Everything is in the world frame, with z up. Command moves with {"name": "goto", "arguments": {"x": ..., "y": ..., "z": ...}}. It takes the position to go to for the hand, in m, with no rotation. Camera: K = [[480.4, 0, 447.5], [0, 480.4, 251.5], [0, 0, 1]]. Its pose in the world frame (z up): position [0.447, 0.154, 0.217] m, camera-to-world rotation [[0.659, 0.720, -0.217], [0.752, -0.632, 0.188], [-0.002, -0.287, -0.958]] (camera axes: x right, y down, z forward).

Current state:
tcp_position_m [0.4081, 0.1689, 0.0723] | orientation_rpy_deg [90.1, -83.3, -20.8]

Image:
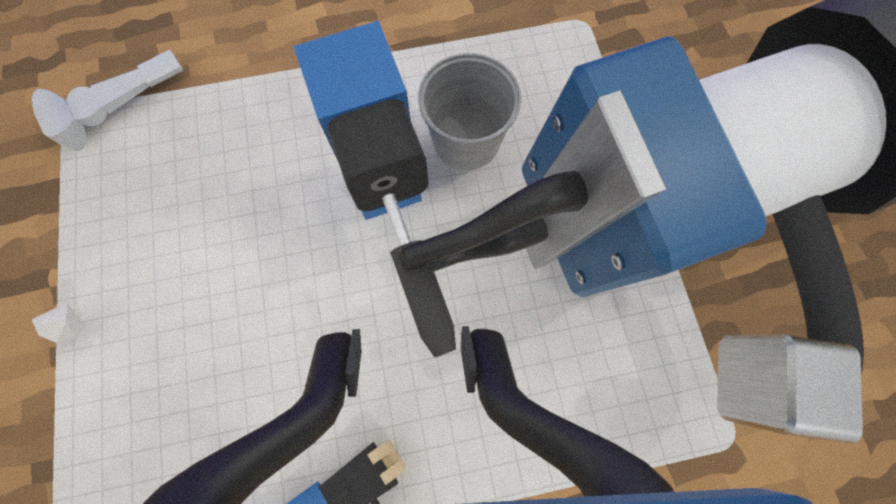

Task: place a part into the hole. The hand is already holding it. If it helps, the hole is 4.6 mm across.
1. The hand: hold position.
{"name": "goto", "arguments": {"x": 0.4081, "y": 0.1689, "z": 0.0723}}
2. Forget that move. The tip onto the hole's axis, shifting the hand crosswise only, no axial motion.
{"name": "goto", "arguments": {"x": 0.4081, "y": 0.1690, "z": 0.0725}}
